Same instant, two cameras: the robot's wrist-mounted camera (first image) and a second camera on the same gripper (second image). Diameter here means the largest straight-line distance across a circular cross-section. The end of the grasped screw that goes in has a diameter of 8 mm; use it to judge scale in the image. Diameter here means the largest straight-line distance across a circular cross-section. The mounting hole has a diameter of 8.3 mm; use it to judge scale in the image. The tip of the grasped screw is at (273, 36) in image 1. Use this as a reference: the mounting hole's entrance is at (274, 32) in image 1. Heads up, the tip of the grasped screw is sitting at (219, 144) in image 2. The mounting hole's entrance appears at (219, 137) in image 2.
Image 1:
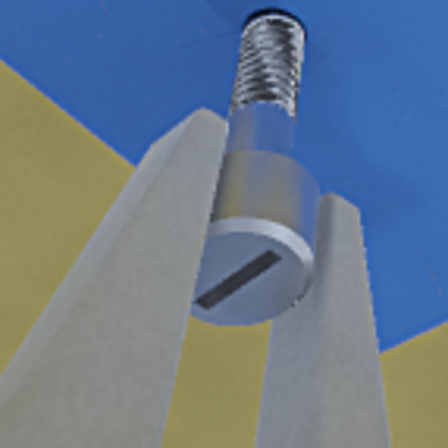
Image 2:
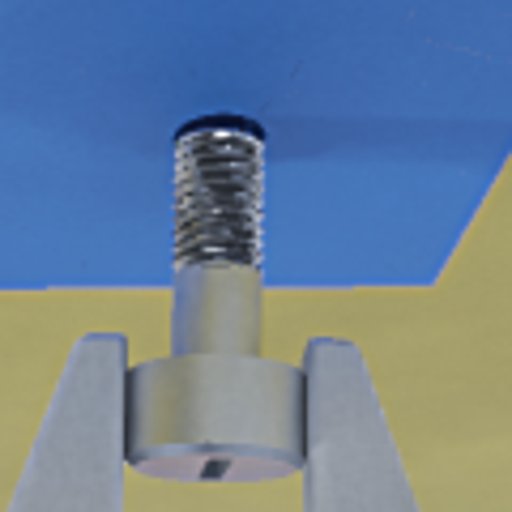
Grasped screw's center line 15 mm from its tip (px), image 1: (257, 147)
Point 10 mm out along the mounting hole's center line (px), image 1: (253, 105)
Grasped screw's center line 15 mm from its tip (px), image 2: (217, 306)
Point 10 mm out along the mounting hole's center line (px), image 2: (225, 239)
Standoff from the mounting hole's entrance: 0.6 mm
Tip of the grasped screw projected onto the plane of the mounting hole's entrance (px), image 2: (218, 138)
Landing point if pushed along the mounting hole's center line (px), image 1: (275, 32)
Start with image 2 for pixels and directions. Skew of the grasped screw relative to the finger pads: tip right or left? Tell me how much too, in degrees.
0.0°
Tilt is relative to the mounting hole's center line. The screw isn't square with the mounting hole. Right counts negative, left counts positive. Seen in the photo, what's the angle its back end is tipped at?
3.9°
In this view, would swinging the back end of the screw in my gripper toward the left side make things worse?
Yes
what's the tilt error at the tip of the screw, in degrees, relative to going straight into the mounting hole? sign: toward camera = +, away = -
+6.7°
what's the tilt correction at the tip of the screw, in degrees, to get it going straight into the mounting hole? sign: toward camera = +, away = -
-6.7°
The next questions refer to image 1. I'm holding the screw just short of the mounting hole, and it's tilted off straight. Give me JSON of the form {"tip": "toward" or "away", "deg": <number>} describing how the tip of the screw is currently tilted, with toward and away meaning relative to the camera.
{"tip": "away", "deg": 4.1}
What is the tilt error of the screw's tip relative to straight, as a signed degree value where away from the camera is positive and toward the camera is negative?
+4.1°
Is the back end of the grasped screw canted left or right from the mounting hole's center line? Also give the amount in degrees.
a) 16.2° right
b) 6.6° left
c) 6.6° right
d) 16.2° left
c
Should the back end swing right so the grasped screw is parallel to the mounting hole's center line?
No
